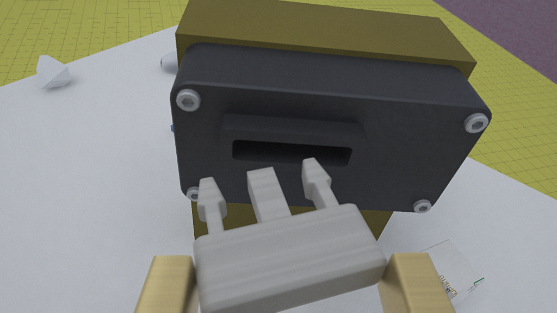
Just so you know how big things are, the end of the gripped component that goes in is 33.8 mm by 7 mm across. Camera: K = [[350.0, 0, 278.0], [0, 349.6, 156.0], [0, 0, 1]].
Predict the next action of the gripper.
Swing the gripped component's back end 14.7° to the left, pivoting on its leading end. Turn it 5.5° clockwise, as seen from its back end. Move the gripped component 9.2 mm to the right and 2.7 mm away from the viewer. Then guide it straight in.

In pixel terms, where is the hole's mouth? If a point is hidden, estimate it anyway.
(292, 153)

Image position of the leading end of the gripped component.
(259, 177)

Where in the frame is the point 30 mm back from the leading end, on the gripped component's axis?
(294, 279)

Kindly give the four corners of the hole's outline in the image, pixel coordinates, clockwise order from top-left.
(232, 139), (353, 147), (346, 167), (231, 159)

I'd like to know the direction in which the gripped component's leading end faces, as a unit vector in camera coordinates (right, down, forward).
[-0.28, -0.65, 0.71]

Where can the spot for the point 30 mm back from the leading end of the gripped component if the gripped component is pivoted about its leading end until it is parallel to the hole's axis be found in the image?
(257, 286)

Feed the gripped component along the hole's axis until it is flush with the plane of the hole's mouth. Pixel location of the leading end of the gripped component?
(260, 147)

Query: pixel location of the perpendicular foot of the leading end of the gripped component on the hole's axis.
(294, 183)
